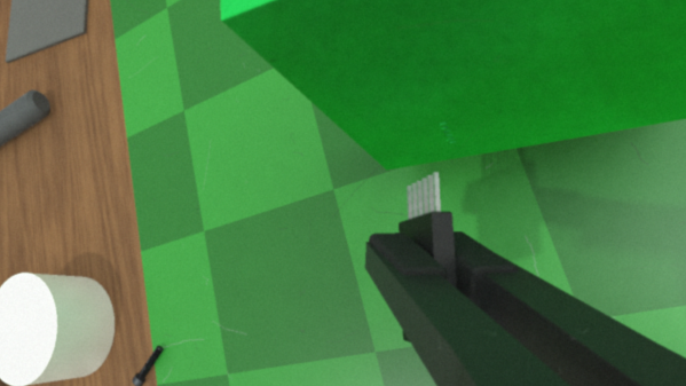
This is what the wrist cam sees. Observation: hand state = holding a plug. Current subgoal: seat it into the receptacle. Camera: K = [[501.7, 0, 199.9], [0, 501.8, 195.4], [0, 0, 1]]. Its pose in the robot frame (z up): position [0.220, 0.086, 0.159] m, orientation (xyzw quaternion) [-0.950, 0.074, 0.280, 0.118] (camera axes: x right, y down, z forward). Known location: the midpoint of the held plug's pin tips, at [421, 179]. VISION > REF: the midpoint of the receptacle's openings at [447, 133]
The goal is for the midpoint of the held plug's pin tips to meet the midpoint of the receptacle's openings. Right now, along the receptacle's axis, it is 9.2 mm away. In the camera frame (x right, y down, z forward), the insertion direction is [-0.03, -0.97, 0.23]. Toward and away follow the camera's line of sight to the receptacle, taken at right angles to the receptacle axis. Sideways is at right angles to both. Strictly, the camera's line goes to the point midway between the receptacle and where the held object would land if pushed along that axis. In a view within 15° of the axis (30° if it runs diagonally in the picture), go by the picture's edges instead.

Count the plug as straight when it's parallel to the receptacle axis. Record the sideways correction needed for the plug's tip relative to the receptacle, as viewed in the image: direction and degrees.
Left, 5°
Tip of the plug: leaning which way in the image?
Right
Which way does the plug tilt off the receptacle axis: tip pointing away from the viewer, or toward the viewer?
toward
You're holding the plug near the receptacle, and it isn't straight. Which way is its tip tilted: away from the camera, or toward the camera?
toward
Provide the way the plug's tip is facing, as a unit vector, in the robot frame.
[0.14, 0.99, 0.03]
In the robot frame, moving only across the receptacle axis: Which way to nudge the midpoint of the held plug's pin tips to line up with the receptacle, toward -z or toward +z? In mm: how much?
3 mm -z
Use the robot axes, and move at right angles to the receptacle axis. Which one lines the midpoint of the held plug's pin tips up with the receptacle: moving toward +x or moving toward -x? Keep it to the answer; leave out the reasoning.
+x
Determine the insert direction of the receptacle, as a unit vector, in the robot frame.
[0.06, 1.00, 0.00]
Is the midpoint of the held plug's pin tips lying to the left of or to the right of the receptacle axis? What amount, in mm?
6 mm left
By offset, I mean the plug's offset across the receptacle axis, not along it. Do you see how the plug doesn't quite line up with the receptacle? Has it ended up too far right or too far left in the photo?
It's ended up too far left.
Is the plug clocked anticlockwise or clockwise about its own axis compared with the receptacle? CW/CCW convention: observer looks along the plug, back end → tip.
clockwise
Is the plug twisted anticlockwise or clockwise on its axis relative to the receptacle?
clockwise
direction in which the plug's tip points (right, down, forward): [0.03, -0.99, 0.17]
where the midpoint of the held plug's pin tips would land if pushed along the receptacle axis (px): [415, 134]
